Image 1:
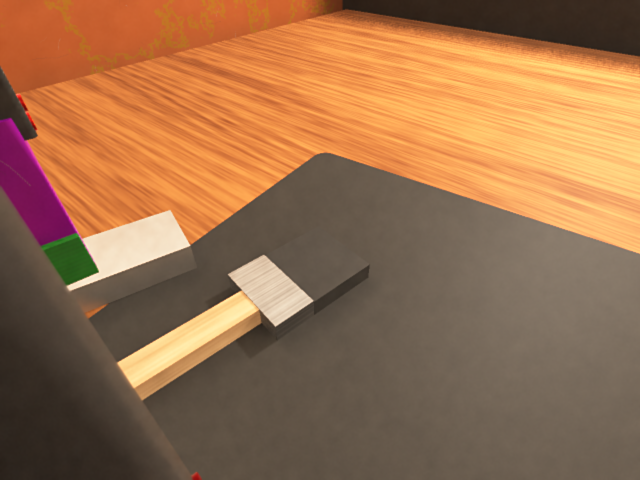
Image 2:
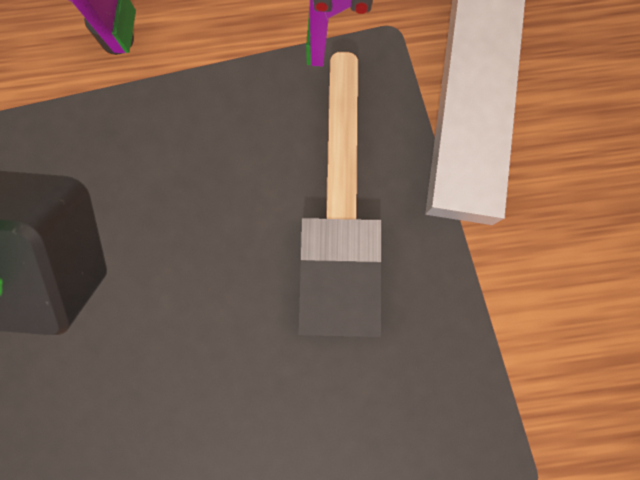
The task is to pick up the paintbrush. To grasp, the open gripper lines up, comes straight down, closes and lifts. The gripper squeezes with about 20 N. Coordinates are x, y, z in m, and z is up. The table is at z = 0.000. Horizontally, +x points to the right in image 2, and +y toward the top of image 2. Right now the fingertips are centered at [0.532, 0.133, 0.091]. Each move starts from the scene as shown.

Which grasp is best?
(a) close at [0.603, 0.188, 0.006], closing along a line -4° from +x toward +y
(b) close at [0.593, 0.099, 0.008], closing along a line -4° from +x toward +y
(b)
